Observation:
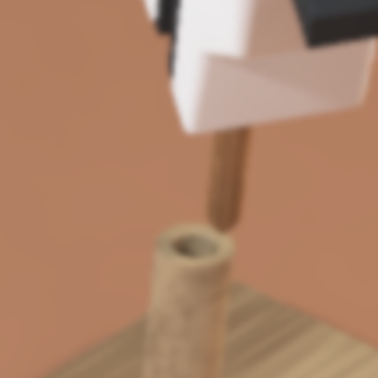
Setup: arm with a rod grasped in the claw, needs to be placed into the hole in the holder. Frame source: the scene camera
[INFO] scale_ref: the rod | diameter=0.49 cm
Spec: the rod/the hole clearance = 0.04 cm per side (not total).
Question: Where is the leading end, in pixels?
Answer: (222, 225)
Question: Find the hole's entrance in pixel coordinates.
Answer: (195, 244)
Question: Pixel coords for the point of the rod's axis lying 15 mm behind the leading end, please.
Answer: (230, 152)
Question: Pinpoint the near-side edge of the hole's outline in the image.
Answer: (193, 256)
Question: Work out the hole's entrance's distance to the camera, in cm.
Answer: 63.1 cm
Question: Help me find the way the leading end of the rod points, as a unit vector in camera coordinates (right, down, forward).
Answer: [0.06, 0.51, 0.86]
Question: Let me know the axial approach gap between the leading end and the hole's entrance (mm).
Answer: 2 mm
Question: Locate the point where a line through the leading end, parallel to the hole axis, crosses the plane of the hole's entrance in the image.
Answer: (220, 241)
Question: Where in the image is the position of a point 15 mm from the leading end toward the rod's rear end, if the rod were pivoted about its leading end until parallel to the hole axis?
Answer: (233, 125)
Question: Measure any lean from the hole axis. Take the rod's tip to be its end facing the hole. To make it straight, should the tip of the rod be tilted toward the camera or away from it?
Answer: The tip should be tilted 20° toward the camera.
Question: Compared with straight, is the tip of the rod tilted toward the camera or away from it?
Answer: The tip is tilted 20° away from the camera.
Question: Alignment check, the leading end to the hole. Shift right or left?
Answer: left
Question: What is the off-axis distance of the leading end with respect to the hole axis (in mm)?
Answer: 3 mm
